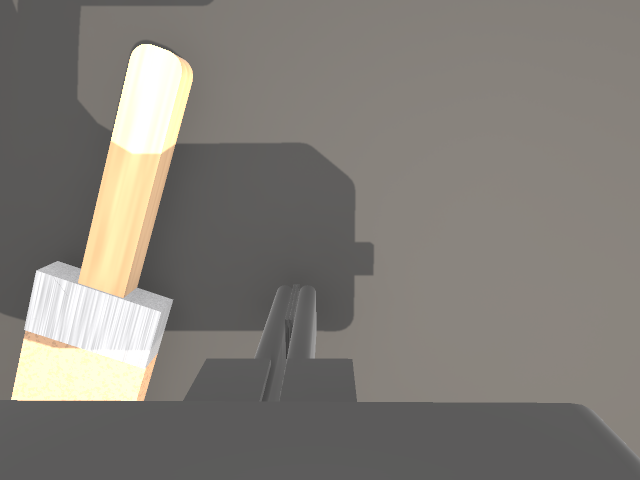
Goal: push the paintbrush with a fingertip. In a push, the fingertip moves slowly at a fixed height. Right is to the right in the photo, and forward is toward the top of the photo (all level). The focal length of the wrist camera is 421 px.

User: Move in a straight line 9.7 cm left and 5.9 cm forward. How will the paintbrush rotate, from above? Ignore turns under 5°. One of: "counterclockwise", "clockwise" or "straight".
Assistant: counterclockwise

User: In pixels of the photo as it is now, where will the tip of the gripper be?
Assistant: (35, 162)

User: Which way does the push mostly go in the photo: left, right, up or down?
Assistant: left
